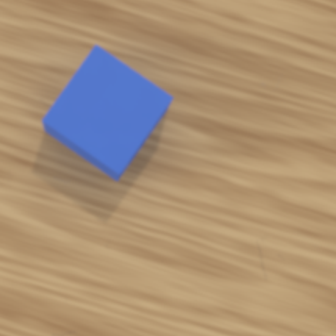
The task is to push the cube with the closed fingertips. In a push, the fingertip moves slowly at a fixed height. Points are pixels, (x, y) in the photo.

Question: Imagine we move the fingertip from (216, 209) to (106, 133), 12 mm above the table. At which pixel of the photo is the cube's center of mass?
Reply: (106, 114)

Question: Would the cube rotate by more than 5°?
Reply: Yes.
